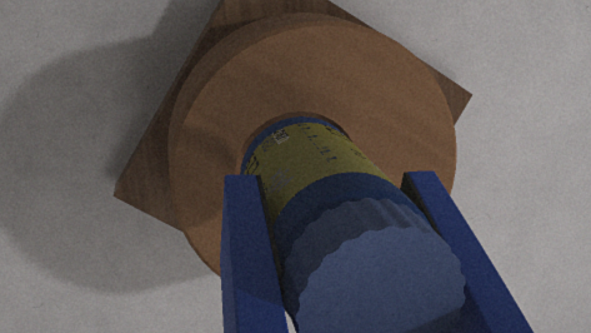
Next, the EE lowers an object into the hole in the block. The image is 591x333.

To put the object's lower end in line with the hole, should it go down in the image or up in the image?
down

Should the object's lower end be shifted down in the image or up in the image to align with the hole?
down

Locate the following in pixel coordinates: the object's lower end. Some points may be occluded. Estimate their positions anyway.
(297, 172)

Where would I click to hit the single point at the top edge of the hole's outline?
(300, 111)

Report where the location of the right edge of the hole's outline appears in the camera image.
(358, 172)

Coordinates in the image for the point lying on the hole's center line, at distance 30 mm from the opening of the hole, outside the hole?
(323, 214)

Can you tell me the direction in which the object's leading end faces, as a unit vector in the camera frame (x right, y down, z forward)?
[-0.04, -0.24, 0.97]

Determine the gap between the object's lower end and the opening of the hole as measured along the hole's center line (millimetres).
16.5 mm

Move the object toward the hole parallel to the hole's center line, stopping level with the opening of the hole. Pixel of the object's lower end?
(285, 153)
